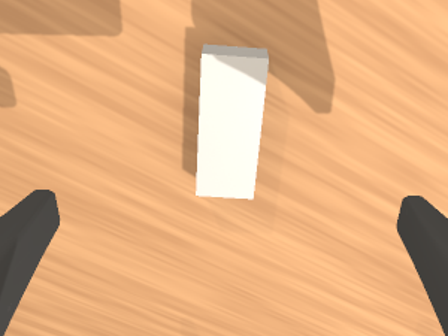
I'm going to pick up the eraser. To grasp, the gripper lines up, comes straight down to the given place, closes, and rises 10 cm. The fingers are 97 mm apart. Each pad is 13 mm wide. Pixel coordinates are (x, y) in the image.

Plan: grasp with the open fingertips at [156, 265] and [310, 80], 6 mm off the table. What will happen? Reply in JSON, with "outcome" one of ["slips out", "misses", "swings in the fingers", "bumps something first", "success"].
{"outcome": "slips out"}
